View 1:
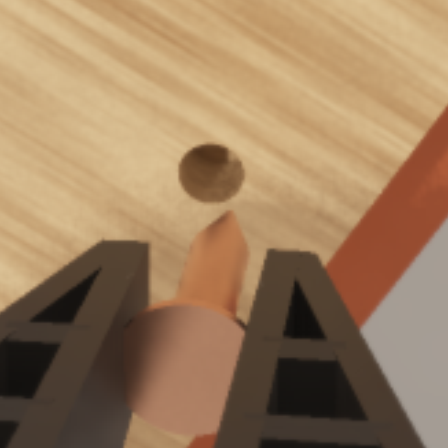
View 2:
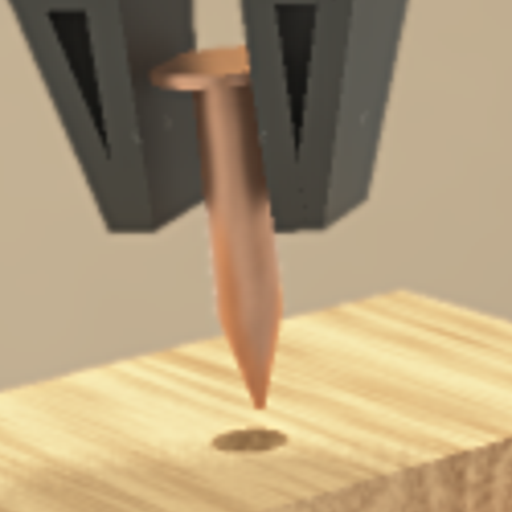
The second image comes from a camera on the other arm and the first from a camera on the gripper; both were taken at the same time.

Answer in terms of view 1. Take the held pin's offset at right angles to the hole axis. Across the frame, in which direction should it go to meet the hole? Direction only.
left
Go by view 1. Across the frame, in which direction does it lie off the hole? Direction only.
right
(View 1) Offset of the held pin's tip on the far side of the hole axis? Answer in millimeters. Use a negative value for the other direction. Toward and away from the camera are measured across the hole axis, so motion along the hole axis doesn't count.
2.1
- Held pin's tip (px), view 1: (230, 213)
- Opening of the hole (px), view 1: (211, 173)
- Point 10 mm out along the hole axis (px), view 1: (202, 219)
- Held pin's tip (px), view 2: (260, 408)
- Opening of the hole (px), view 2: (249, 440)
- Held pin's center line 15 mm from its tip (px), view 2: (241, 229)
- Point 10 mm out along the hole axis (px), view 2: (243, 323)
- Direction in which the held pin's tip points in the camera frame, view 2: [0.09, 0.98, 0.18]
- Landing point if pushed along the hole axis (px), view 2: (262, 452)
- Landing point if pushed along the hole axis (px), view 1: (232, 197)
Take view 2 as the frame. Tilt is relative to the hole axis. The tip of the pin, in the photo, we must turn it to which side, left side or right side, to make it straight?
left
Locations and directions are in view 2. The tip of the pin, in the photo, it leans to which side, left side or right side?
right
